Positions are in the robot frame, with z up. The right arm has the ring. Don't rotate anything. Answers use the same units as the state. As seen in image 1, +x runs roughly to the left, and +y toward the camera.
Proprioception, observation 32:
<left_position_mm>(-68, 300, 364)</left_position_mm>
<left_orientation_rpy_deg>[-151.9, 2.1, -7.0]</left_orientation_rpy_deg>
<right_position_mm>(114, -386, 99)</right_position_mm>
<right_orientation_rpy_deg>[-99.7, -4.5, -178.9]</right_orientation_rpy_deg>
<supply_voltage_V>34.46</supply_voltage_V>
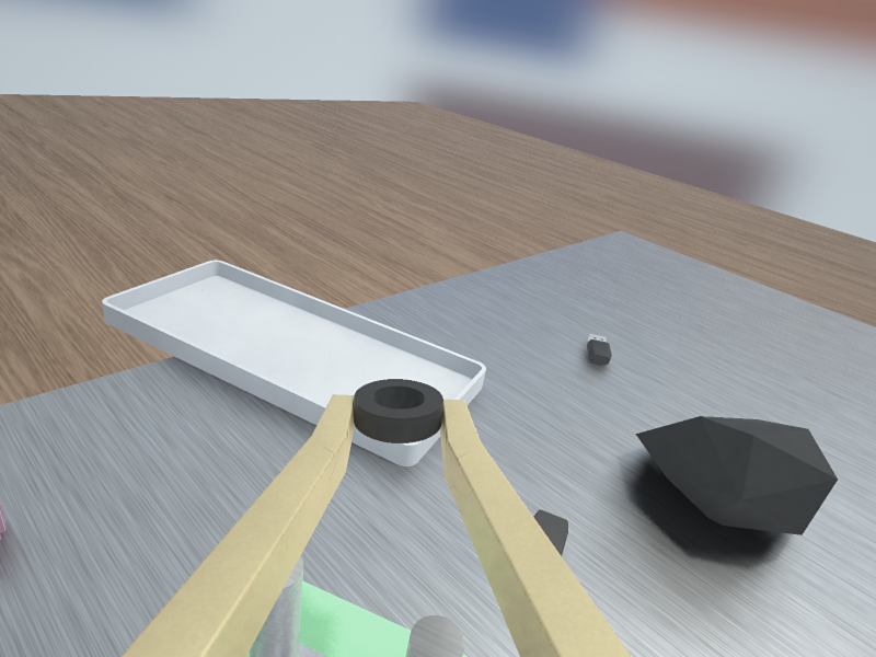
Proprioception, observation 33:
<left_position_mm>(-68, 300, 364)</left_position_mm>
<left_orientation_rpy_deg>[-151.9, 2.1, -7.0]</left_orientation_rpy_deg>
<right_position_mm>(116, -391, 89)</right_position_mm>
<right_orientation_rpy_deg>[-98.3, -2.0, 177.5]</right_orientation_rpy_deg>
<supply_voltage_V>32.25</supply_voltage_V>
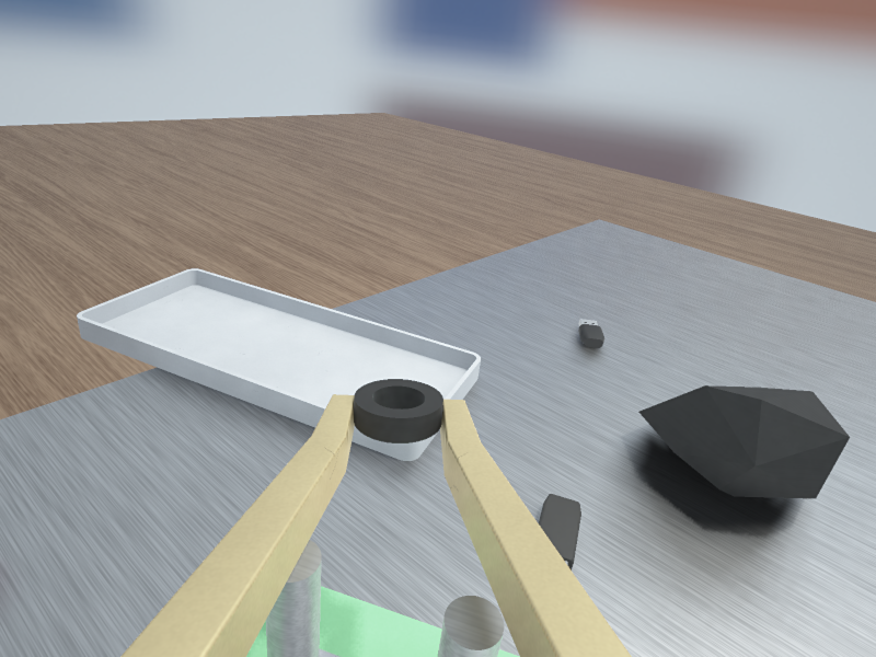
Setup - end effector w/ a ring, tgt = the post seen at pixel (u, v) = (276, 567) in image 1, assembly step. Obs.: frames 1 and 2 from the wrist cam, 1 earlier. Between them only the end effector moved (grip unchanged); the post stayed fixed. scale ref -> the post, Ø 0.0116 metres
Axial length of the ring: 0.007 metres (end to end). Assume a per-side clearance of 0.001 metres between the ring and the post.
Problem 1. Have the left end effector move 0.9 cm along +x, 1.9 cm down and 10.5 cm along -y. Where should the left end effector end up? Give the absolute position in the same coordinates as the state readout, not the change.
(-59, 195, 345)
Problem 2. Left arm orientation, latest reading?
[-151.9, 2.1, -7.0]
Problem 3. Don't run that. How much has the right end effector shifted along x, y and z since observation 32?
(2, -5, -10)
